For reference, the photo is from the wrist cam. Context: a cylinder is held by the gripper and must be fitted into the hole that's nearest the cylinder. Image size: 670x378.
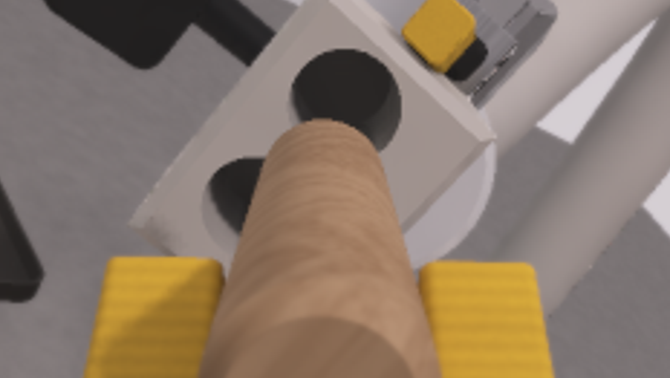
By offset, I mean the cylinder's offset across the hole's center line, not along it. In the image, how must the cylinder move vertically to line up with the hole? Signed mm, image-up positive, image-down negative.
+5.2 mm
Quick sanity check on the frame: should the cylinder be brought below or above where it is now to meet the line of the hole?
Above
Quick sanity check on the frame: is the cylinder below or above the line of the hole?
Below
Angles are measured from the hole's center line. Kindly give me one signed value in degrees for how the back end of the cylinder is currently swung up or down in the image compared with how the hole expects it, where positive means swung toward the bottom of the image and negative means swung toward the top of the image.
-2°
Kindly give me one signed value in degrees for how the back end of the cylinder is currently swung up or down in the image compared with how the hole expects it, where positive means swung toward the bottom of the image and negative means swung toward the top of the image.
-2°
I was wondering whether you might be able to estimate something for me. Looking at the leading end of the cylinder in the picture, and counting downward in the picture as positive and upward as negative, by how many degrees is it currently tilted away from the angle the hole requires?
+2°
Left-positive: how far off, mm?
3.3 mm
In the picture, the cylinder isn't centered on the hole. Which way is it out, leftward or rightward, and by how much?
Leftward, 3.3 mm
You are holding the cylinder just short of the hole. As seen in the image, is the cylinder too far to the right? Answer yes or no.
No
